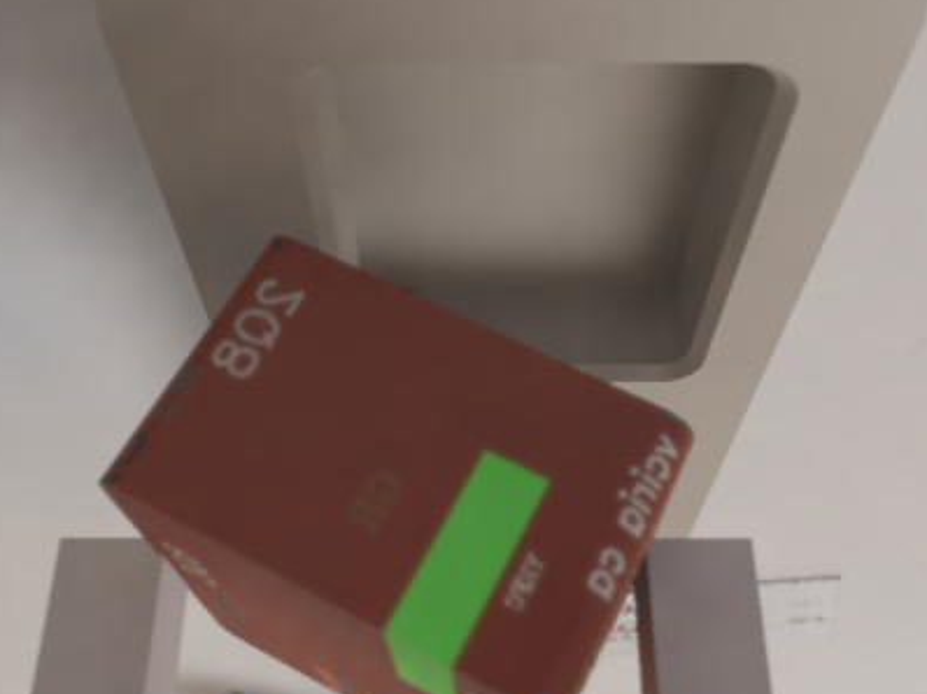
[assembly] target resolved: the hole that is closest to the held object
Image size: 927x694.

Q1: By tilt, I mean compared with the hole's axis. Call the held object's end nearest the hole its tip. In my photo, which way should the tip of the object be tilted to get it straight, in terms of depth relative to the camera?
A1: Away from the camera
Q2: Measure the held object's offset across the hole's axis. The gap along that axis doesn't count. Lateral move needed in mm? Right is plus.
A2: 6.5 mm
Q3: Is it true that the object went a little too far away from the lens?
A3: Yes
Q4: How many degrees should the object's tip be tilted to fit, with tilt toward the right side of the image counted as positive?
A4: -28.0°
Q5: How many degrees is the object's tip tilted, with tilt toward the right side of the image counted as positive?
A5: 28.0°
